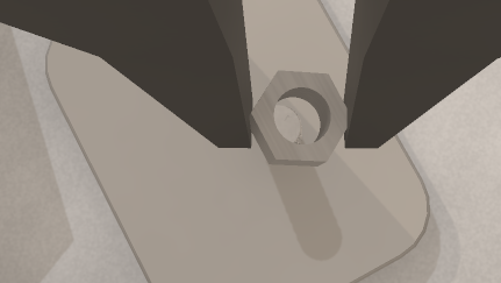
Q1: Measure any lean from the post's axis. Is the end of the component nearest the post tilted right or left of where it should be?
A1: left
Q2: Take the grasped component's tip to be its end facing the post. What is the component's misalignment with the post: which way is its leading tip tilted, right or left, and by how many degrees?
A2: Left, 11 degrees
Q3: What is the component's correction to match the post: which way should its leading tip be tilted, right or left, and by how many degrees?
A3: Right, 11 degrees
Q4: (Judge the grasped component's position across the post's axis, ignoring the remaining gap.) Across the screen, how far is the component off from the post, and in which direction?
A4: 3 mm to the right
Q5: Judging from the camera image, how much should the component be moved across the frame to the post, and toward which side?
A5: 3 mm toward the left
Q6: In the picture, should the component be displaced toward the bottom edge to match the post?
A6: No
